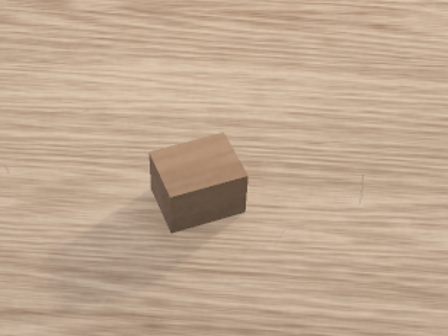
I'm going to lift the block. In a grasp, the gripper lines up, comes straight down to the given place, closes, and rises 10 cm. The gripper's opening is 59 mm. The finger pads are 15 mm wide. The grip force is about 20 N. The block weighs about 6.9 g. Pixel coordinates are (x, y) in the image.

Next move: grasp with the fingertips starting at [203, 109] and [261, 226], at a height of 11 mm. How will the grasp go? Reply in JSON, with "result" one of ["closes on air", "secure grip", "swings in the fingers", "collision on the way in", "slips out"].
{"result": "secure grip"}
